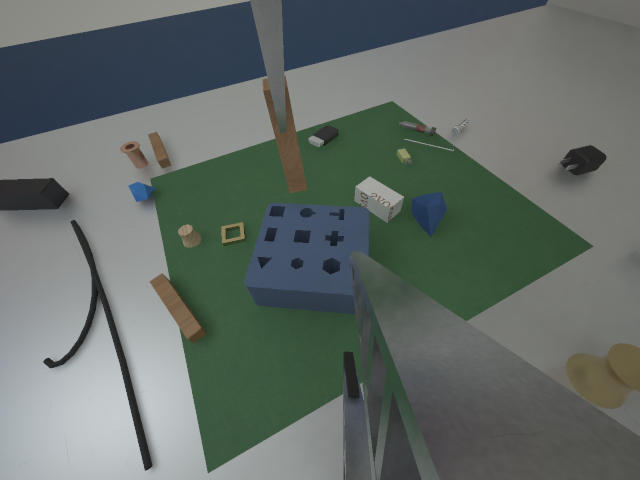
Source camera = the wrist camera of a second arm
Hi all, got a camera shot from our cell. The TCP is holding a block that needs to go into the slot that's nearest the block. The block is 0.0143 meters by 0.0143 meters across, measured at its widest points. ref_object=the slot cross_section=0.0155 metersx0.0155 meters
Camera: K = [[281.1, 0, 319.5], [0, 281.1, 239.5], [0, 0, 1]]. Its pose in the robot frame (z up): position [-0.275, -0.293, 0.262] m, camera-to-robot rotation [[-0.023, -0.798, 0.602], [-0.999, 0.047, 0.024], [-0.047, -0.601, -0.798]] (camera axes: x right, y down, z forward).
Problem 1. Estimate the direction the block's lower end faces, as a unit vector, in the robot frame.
[0.00, -0.06, -1.00]

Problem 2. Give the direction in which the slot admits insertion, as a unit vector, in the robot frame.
[0.00, 0.00, -1.00]

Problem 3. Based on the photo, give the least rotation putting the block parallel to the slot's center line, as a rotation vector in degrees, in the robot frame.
[3, 0, 0]

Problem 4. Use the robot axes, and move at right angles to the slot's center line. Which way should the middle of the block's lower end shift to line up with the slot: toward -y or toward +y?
+y

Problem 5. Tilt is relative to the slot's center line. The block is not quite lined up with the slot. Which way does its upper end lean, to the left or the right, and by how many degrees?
To the left, 3.2°

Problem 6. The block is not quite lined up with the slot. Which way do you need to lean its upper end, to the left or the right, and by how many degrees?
To the right, 3.2°

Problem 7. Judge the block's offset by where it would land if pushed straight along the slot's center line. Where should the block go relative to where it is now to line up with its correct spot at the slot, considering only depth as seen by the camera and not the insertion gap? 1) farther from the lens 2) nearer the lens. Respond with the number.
2

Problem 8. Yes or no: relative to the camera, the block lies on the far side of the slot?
Yes

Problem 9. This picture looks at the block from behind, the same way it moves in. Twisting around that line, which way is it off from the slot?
Counterclockwise.

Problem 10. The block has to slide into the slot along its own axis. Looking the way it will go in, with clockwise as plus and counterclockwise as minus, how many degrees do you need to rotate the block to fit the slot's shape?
+15.1°
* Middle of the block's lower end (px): (297, 186)
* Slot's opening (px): (302, 236)
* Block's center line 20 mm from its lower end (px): (293, 166)
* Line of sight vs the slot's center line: 38.2°
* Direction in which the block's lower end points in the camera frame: [0.10, 0.59, 0.80]
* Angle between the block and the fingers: 5.1°
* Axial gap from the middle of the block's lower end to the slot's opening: 62 mm
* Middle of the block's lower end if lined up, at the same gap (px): (294, 189)
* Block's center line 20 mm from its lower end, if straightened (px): (294, 166)
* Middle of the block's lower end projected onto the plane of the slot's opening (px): (304, 232)
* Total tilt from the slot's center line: 3.3°
